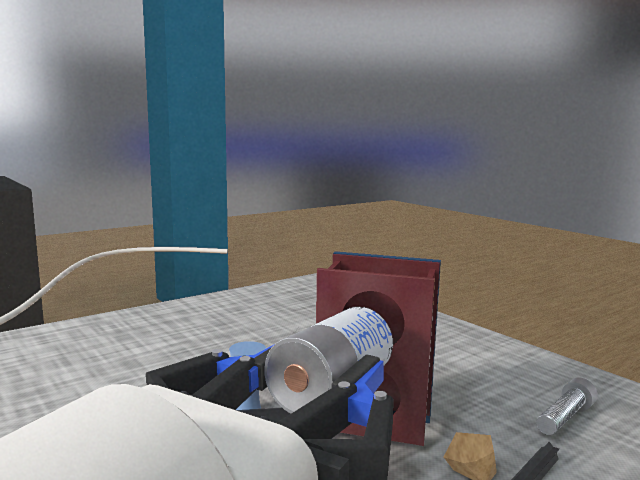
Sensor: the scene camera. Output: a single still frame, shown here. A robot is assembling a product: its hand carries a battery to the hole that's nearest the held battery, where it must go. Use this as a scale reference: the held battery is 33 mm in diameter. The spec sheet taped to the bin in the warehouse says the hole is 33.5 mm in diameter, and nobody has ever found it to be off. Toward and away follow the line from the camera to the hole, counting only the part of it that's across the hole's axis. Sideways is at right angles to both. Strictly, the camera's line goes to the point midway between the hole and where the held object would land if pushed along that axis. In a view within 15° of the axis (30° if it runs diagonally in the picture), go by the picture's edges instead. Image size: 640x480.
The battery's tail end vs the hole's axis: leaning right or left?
Left
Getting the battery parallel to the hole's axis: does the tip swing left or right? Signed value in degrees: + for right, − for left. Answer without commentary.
-14.7
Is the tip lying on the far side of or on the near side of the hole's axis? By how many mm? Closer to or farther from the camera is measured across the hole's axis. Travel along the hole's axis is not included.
Far side, 4.4 mm
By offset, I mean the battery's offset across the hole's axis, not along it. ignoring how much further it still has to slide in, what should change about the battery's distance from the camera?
make it closer
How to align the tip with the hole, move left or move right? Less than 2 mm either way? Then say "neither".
neither
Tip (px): (362, 339)
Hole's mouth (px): (372, 321)
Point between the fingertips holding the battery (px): (332, 358)
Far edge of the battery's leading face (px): (348, 365)
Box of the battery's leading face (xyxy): [333, 306, 393, 371]
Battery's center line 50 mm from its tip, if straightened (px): (338, 382)
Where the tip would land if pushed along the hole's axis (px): (368, 328)
